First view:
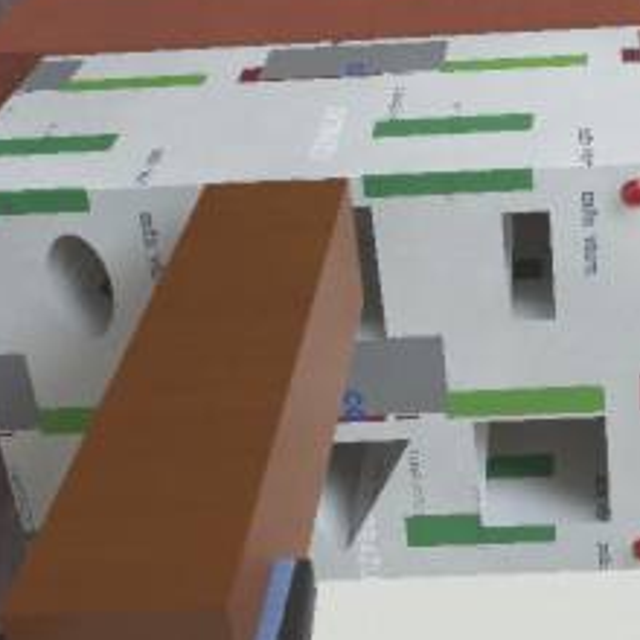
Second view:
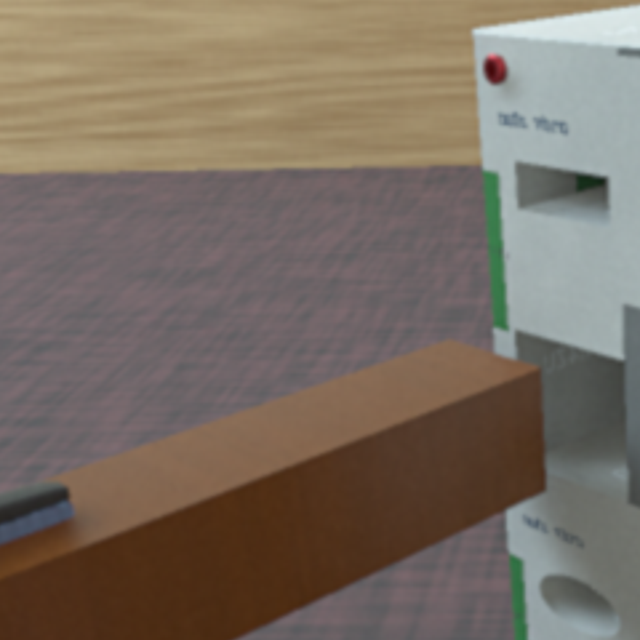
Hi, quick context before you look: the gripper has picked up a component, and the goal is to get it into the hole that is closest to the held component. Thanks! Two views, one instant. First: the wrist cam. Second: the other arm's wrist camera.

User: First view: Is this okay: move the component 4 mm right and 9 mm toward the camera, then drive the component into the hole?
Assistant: No. That move goes the wrong way. Shift the component 4 mm right and 9 mm away from the camera. Then slide it straight in.
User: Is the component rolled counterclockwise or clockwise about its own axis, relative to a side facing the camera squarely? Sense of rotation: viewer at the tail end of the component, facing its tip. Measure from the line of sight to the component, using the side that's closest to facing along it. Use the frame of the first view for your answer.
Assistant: Counterclockwise
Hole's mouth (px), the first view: [303, 277]
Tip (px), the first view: [286, 243]
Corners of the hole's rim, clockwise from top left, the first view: [215, 213], [370, 205], [387, 339], [239, 345]
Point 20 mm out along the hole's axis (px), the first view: [283, 342]
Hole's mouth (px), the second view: [570, 415]
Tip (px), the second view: [497, 414]
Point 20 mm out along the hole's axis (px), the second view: [484, 452]
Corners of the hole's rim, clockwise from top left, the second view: [514, 328], [625, 360], [628, 502], [522, 463]
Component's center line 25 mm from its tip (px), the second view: [383, 461]
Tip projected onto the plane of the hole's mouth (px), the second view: [528, 402]
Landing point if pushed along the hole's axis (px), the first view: [293, 222]
